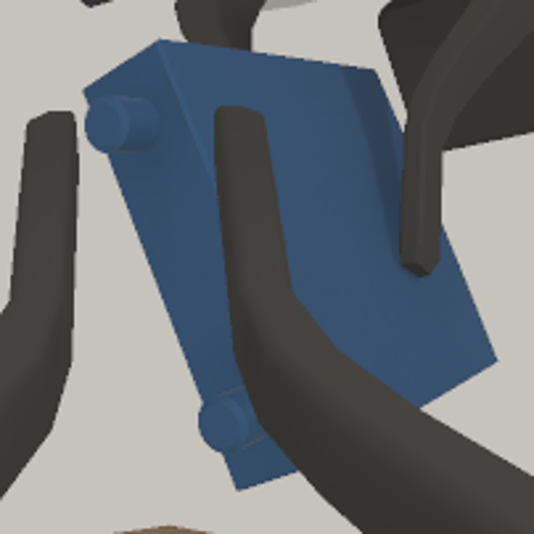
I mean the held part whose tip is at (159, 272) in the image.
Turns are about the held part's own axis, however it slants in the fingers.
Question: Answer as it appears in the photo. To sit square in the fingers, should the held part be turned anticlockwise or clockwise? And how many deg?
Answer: 16° clockwise
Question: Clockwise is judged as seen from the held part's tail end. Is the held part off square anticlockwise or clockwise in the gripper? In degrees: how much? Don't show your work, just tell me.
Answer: 16° clockwise
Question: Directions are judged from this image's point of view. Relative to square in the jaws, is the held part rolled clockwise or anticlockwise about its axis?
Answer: anticlockwise
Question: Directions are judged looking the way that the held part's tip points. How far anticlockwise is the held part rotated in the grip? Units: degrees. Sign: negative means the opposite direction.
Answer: -16
